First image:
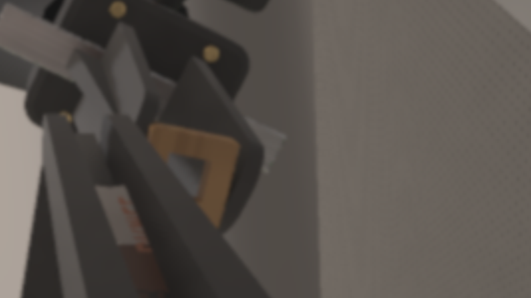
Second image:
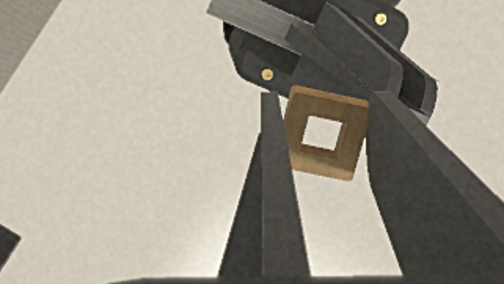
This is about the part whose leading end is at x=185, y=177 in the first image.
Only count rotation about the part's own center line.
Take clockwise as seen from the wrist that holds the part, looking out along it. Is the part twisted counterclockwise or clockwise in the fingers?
Clockwise
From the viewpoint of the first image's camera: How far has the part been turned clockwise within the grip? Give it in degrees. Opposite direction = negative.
-13
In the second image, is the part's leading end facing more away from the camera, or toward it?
Away
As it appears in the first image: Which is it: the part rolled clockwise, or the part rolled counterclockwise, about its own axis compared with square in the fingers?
Counterclockwise
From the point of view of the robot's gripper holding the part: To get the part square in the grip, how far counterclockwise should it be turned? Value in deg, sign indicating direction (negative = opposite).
13
